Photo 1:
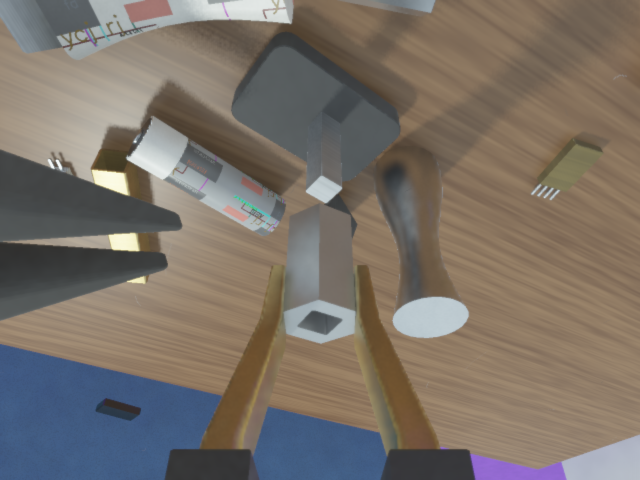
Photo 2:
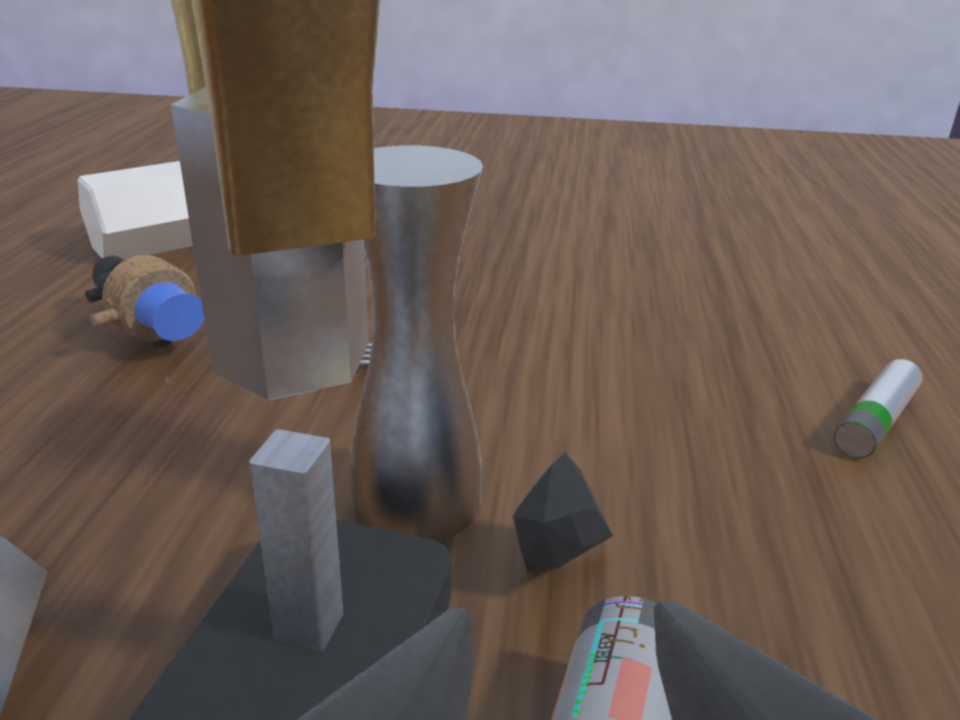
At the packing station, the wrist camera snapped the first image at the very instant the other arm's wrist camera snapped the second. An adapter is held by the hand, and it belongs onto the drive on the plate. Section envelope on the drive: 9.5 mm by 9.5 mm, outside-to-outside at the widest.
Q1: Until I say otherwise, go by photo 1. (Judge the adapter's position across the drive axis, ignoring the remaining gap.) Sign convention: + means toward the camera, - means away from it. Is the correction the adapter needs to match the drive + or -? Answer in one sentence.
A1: The correction is +.
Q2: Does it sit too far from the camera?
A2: Yes.
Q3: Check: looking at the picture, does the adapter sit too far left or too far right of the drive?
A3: Too far left
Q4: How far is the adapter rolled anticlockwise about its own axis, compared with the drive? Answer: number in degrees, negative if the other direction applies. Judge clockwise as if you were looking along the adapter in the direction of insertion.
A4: +9
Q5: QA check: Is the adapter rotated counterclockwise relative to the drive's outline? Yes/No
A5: Yes
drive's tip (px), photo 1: x=323, y=189
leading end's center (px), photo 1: x=320, y=227
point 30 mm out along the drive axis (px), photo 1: x=323, y=255
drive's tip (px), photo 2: x=290, y=450
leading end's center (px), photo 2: x=293, y=359
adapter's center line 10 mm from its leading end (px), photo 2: x=287, y=297
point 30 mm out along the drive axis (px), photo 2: x=271, y=272
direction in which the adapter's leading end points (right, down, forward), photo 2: [-0.03, 0.87, 0.49]
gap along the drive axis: 0.0164 m
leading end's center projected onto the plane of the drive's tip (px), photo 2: x=302, y=452
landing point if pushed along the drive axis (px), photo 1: x=320, y=193
